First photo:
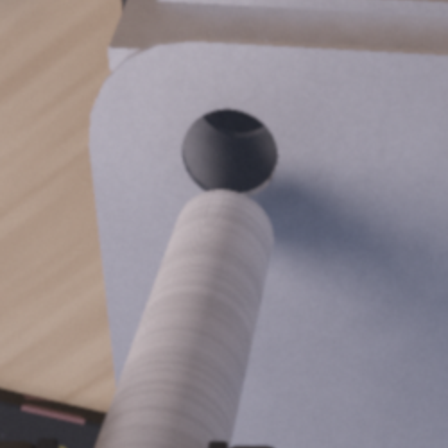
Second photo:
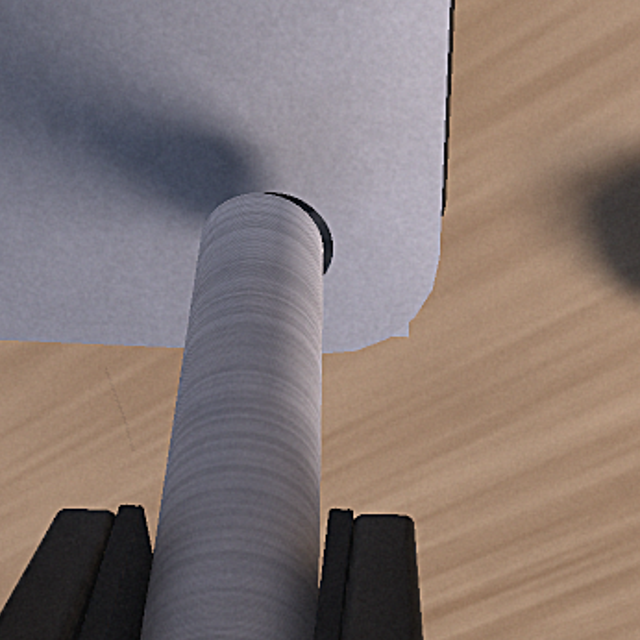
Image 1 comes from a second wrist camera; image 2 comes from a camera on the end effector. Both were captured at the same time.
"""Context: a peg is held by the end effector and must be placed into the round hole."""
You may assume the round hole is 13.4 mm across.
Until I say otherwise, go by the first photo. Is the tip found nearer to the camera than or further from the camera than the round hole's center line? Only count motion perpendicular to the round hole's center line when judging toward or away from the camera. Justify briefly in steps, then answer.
The first photo: tip at x=225, y=235, round hole at x=230, y=155
The second photo: tip at x=262, y=248, round hole at x=276, y=244
Let g be the gap along the axis, d the offset away from the first photo's camera, and s the offset to the right in the first photo
s ≈ 0.8 mm
In the first photo it looks 10.3 mm out along the axis: 0.44 g + 0.9 d - 0.01 s = 10.3
In the second photo it looks 0.8 mm out along the axis: 0.51 g - 0.86 d + 0.09 s = 0.8
Solving: g = 11.4 mm, d = 5.9 mm
Answer: Further

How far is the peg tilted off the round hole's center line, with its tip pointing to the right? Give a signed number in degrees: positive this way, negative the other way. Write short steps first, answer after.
Tip at x=225, y=235
30 mm back along its center line: x=187, y=369
If it were straight, that would be at x=207, y=371
The difference has a component of 20.5 px to the left
At about 8.91 px/mm, that's 20.5 / 8.91 = 2.3 mm
Its back end leans asin(2.3 / 30) = 4° that way, so its tip points to the right
Answer: 4

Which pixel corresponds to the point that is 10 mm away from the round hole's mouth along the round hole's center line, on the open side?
x=225, y=190

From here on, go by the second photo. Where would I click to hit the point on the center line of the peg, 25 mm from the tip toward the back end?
x=251, y=384

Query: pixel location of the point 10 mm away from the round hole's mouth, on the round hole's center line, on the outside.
x=267, y=289

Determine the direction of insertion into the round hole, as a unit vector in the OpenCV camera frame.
[0.00, -0.69, 0.73]

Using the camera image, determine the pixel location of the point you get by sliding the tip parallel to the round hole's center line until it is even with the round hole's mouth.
x=274, y=199

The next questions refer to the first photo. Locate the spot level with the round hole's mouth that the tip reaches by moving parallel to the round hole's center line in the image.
x=230, y=194

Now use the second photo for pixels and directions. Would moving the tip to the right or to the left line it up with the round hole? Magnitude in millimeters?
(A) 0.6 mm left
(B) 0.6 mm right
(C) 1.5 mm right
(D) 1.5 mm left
C

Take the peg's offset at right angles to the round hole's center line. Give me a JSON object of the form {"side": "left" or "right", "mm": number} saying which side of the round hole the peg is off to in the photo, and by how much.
{"side": "left", "mm": 1.5}
